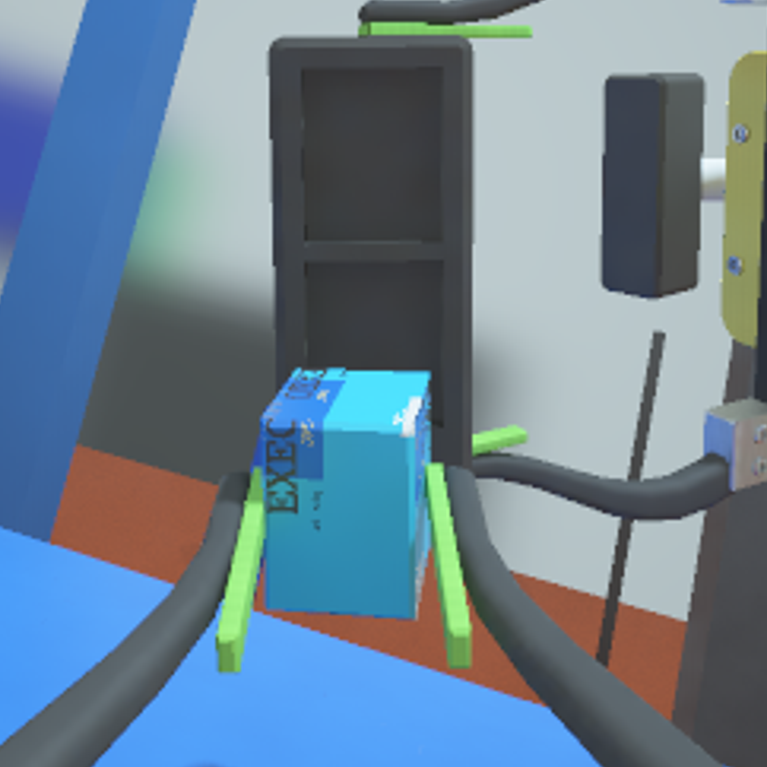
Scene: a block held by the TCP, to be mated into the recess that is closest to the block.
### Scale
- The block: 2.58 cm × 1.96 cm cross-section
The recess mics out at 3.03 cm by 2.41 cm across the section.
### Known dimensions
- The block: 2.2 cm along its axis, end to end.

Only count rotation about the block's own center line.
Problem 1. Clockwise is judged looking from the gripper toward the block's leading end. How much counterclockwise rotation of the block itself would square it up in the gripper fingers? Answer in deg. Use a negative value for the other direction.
0
